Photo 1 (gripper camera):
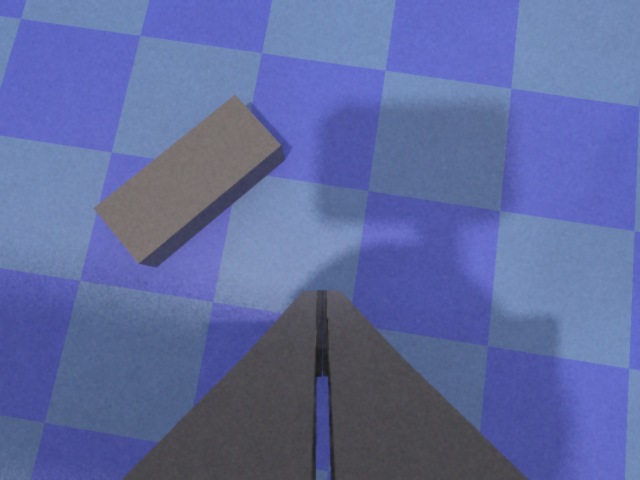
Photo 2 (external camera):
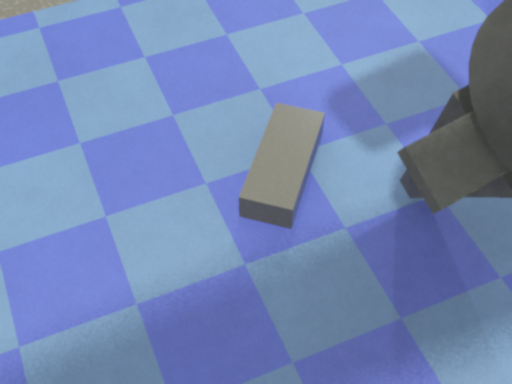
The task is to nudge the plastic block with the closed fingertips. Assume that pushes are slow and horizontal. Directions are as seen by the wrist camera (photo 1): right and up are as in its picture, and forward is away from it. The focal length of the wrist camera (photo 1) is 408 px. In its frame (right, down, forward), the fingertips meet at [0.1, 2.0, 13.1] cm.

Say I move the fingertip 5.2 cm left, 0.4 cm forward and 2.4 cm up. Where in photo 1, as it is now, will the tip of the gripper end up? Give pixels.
[165, 228]

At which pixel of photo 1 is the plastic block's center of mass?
[195, 182]

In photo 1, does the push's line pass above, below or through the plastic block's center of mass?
Below it

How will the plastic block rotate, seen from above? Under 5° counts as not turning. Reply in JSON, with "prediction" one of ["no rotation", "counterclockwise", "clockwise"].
{"prediction": "clockwise"}
